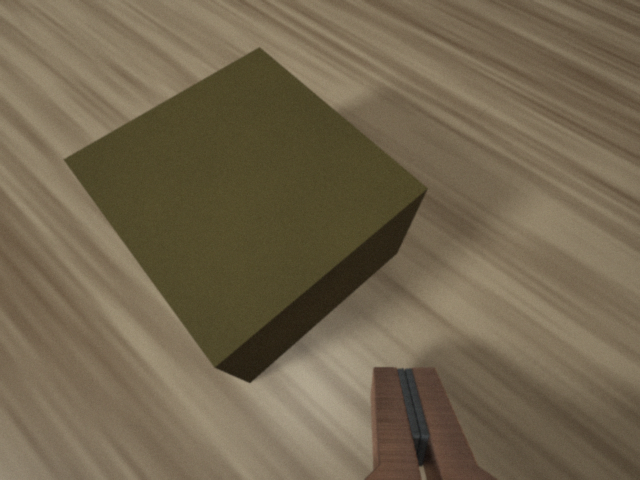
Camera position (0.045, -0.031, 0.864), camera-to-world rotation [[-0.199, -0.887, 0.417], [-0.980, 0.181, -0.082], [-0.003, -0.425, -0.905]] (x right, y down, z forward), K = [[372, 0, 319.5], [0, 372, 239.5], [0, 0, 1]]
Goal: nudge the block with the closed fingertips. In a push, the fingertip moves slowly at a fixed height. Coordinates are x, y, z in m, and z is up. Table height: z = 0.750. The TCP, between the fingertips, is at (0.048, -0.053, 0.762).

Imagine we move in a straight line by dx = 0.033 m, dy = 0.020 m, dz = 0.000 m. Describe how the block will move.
It slides along with almost no turn.
